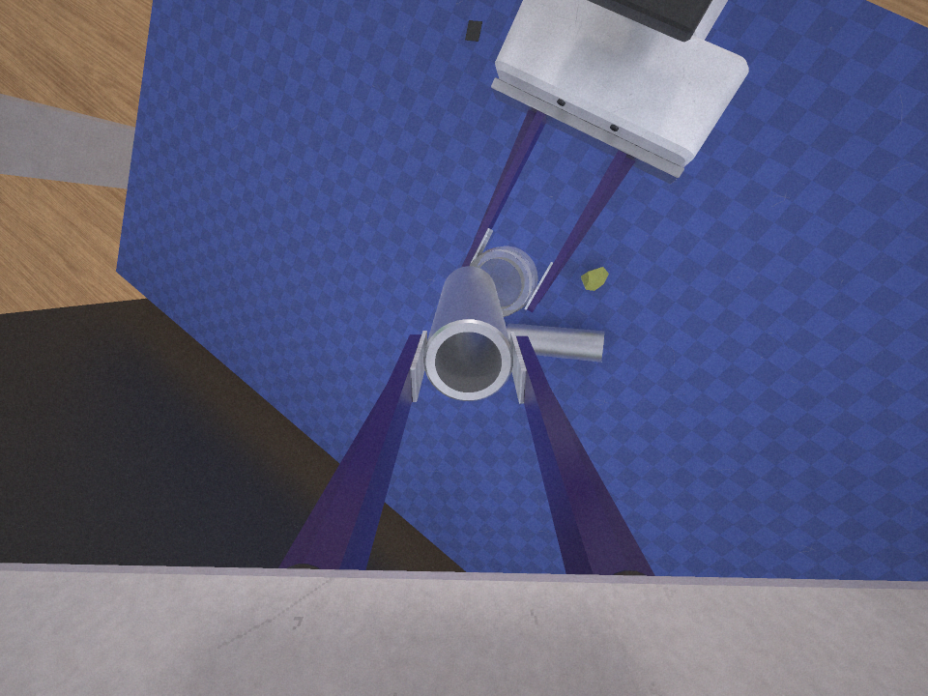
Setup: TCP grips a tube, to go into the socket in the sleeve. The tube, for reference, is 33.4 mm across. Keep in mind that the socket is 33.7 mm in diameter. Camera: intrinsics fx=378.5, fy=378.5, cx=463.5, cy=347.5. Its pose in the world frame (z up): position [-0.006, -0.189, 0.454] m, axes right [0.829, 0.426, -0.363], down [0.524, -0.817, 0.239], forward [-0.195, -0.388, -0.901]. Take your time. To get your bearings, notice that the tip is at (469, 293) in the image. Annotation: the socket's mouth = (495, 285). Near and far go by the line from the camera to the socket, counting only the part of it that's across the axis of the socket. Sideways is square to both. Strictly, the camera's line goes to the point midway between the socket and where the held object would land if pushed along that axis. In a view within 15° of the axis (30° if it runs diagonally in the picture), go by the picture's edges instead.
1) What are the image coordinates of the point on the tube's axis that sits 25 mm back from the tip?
(469, 304)

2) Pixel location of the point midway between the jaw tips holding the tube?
(468, 345)

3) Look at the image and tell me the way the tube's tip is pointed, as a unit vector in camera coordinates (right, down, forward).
[0.02, -0.38, 0.92]

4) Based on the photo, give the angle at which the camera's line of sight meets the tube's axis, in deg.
14.2

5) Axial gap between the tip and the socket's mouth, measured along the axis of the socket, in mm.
Can't tell exactly when looking along the axis: roughly 0 to 20 mm. A look from the side would help.

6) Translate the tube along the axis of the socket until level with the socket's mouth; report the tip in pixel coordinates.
(476, 289)

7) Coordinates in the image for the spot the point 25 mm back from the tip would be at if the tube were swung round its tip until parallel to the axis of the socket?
(456, 299)

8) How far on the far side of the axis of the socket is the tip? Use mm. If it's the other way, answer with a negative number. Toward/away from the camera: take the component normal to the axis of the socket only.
12.9

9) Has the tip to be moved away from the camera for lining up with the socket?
no

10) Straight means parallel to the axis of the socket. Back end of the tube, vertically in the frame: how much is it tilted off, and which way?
12.7°, down

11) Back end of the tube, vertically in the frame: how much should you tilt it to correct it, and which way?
12.7°, up

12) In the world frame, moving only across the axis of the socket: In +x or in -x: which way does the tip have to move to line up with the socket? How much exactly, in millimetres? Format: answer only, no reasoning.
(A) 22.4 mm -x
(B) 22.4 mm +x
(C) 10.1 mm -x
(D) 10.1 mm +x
D

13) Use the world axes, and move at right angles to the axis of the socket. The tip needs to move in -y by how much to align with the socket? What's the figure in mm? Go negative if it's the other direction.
-8.8

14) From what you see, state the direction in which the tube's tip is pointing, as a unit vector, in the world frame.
[-0.37, -0.04, -0.93]

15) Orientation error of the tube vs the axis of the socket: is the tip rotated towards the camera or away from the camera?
away

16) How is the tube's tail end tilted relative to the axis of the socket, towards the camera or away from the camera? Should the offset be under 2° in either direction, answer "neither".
towards
